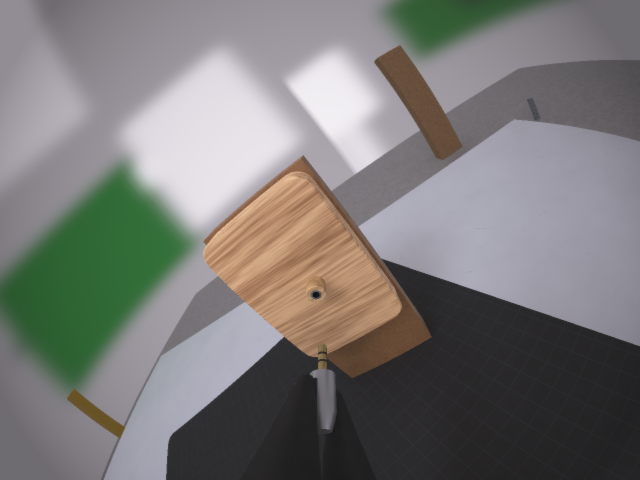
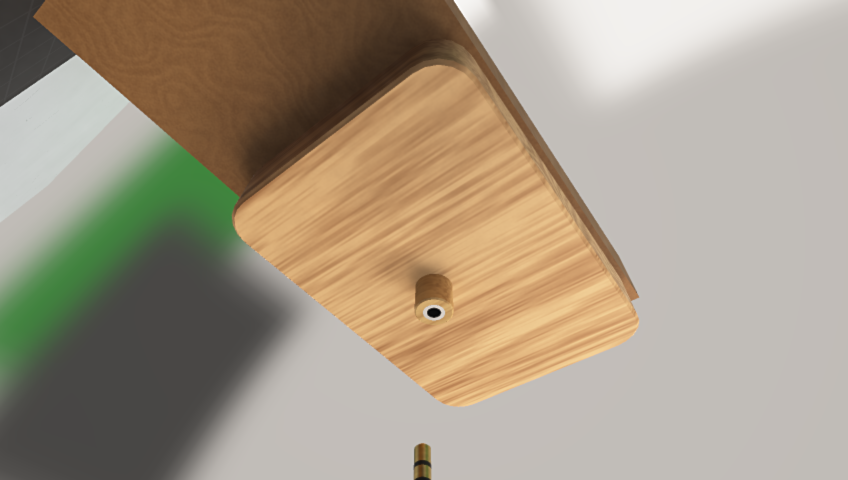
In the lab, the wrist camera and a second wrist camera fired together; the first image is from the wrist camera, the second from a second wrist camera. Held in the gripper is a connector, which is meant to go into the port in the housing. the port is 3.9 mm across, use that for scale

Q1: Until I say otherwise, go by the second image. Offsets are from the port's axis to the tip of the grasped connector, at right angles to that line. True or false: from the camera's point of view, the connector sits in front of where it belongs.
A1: False

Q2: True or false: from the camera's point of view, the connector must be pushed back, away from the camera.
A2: False

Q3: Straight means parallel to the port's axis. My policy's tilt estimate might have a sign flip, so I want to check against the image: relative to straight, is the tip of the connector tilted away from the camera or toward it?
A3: The tip is tilted away from the camera.

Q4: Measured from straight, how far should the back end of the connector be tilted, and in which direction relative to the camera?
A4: 6°, away from the camera

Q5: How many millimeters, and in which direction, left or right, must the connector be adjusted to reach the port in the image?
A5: 2 mm, right

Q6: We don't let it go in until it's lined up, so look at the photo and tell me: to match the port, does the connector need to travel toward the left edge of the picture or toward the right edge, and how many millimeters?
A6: Toward the right edge, 2 mm

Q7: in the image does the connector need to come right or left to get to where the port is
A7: right
